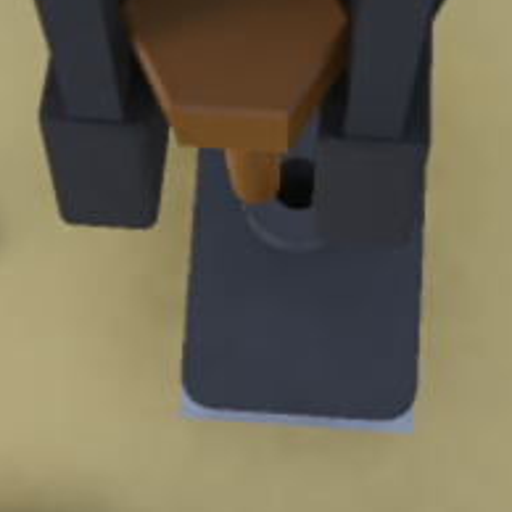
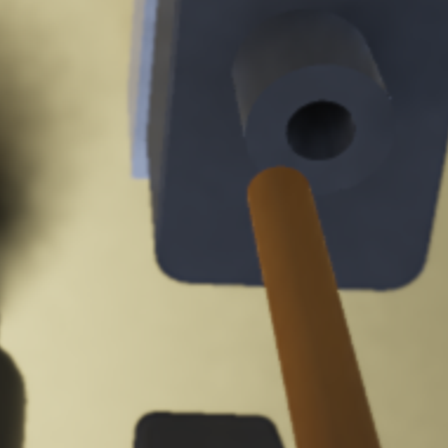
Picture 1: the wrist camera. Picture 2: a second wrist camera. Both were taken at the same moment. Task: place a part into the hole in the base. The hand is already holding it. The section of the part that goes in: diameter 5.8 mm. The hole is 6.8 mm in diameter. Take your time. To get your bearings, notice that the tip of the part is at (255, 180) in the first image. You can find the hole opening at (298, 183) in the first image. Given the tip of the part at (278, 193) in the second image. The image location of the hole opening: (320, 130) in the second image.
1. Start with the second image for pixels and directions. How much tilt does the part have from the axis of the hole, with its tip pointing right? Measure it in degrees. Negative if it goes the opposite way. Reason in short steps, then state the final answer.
Tip at (278, 193)
20 mm back along its center line: (315, 350)
If it were straight, that would be at (315, 350)
The difference has a component of 0.0 px right
At about 13.17 px/mm, that's 0.0 / 13.17 = 0.0 mm
Its tail end leans asin(0.0 / 20) = 0° that way
=> 0

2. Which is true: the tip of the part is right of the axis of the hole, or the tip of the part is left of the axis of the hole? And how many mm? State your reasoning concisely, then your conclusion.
Tip at (278, 193), hole at (320, 130)
Gap along the axis ≈ 8.5 mm
Pushed straight in, it lands at (266, 141)
Its miss has a component of 54.9 px left
Scale that way ≈ 10.34 px/mm
Offset = 54.9 / 10.34 = 5.3 mm
=> Left, 5.3 mm
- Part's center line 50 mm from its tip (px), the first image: (243, 85)
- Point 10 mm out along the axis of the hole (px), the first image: (299, 169)
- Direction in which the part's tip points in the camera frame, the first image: [0.03, 0.22, 0.98]
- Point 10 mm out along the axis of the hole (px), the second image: (339, 192)
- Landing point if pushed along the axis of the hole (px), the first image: (257, 191)

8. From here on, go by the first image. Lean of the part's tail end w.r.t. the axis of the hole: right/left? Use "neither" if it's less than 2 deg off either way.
neither

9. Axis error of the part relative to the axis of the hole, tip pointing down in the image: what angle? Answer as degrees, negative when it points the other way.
0
